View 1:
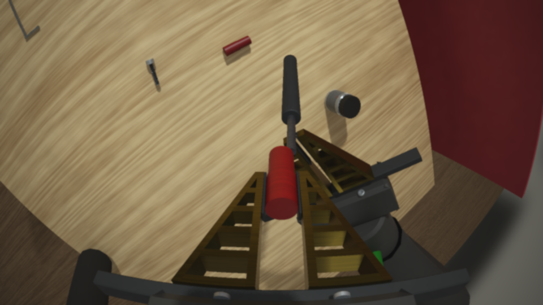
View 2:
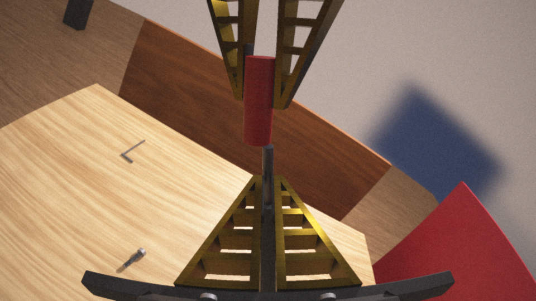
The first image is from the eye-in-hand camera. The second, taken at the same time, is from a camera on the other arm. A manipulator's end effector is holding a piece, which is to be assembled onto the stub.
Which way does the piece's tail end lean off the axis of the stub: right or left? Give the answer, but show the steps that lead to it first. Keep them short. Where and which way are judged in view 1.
Leading end at (281, 155)
30 mm back along its center line: (281, 195)
If it were straight, that would be at (279, 199)
The difference has a component of 2.2 px right
At about 2.26 px/mm, that's 2.2 / 2.26 = 1.0 mm
Its tail end leans asin(1.0 / 30) = 2° that way, so its leading end points left
So: right
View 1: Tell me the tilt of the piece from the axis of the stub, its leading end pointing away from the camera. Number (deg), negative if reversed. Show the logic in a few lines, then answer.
If it were straight, the piece would be seen about 41° from end-on
It's seen about 36° from end-on
Its tail end leans 41 - 36 = 5° toward the camera, so its leading end points away from the camera
So: 5
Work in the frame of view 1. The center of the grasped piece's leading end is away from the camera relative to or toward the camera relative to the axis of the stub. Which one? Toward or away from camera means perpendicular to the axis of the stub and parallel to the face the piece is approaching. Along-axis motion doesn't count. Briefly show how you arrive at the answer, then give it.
View 1: leading end at (281, 155), stub at (291, 152)
View 2: leading end at (256, 141), stub at (268, 146)
Let g be the gap along the axis, d the offset away from view 1's camera, and s the offset to the right in view 1
s ≈ -5.4 mm
In view 1 it looks 1.8 mm out along the axis: 0.65 g + 0.76 d + 0.02 s = 1.8
In view 2 it looks 2.3 mm out along the axis: 0.89 g - 0.39 d - 0.24 s = 2.3
Solving: g = 1.6 mm, d = 1.1 mm
So: away
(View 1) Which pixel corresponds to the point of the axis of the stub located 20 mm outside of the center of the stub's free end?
(291, 179)
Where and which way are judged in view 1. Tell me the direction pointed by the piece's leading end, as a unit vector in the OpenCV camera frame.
[0.02, -0.58, 0.81]
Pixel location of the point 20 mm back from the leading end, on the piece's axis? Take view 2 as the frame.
(259, 98)
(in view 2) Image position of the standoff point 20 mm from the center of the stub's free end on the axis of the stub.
(268, 104)
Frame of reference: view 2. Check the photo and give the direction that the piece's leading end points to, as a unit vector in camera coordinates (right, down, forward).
[-0.07, 0.91, 0.42]
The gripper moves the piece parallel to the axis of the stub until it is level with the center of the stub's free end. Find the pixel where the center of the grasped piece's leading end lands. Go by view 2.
(256, 144)
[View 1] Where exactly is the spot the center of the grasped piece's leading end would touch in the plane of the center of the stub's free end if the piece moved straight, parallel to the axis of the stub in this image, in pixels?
(281, 153)
